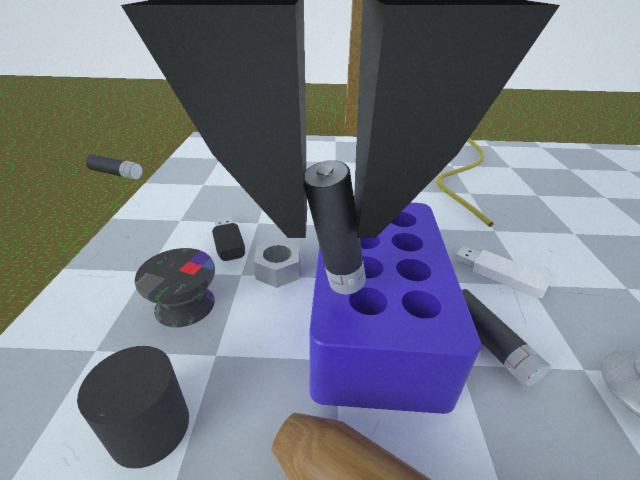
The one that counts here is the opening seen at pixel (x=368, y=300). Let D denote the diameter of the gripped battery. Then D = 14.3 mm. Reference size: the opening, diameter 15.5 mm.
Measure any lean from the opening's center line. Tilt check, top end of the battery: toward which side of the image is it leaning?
Left
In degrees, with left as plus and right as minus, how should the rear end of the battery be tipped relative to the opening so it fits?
-10°
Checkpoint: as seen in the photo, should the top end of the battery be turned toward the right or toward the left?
right
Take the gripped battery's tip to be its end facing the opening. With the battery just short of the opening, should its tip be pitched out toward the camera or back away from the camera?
Out toward the camera
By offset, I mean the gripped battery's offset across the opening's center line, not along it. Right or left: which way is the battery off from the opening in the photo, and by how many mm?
Left, 9.0 mm
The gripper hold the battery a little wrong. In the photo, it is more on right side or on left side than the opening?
Left side
